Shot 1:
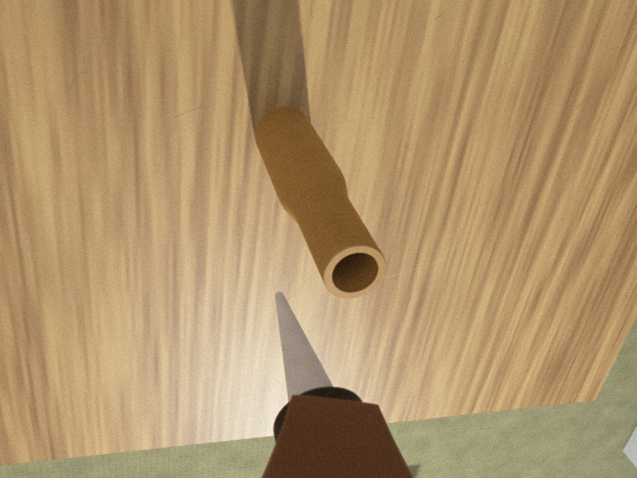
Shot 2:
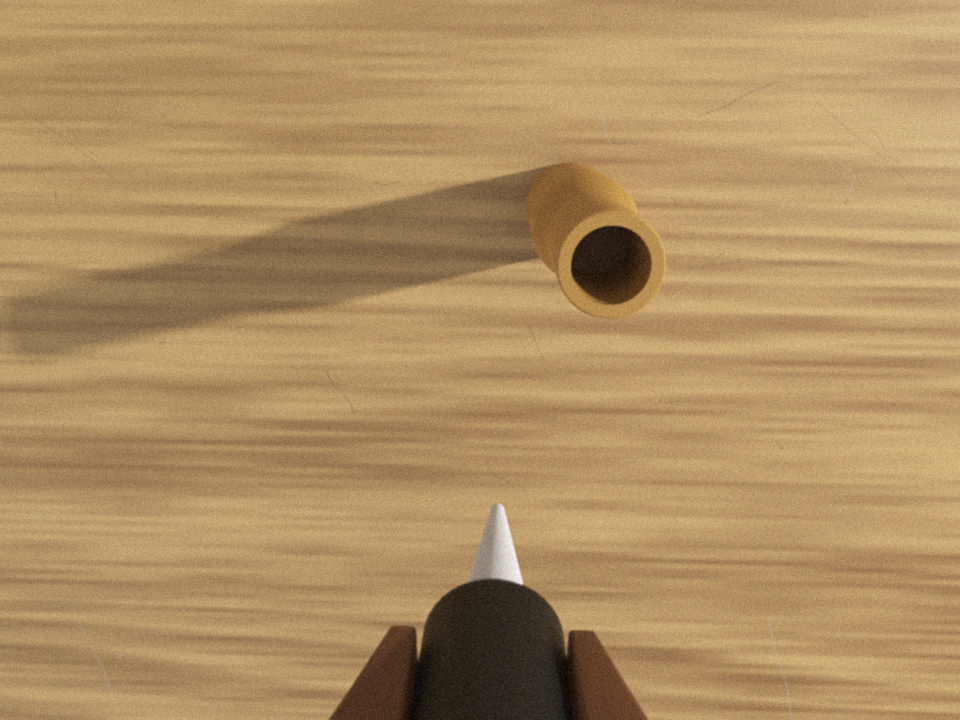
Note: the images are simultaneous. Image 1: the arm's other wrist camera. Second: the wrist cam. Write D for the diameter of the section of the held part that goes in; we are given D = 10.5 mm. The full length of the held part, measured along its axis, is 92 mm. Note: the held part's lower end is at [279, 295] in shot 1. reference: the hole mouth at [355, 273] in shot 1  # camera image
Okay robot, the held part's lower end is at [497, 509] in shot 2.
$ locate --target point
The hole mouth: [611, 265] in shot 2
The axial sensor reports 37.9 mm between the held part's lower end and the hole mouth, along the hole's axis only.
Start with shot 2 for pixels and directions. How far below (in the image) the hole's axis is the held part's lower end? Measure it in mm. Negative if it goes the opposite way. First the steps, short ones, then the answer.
Tip at [497, 509], hole at [611, 265]
Gap along the axis ≈ 37.9 mm
Pushed straight in, it lands at [499, 431]
Its miss has a component of 167.2 px down in the image
Scale that way ≈ 4.85 px/mm
Offset = 167.2 / 4.85 = 34.5 mm
Answer: 34.5
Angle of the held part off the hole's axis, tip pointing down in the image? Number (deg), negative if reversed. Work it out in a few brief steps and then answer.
Tip at [497, 509]
50 mm back along its center line: [491, 696]
If it were straight, that would be at [493, 695]
The difference has a component of 0.9 px down in the image
At about 7.77 px/mm, that's 0.9 / 7.77 = 0.1 mm
Its rear end leans asin(0.1 / 50) = 0° that way
Answer: 0
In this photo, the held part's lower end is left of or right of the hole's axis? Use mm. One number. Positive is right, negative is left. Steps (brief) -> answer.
Tip at [497, 509], hole at [611, 265]
Gap along the axis ≈ 37.9 mm
Pushed straight in, it lands at [499, 431]
Its miss has a component of 108.0 px left
Scale that way ≈ 5.02 px/mm
Offset = 108.0 / 5.02 = 21.5 mm
Answer: -21.5
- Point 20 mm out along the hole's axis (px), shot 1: [375, 311]
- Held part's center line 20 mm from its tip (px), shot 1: [297, 351]
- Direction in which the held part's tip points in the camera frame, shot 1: [-0.24, -0.52, 0.82]
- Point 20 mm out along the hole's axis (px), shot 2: [624, 284]
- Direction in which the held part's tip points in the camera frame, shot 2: [0.04, -0.26, 0.96]
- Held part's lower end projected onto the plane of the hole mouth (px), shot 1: [254, 216]
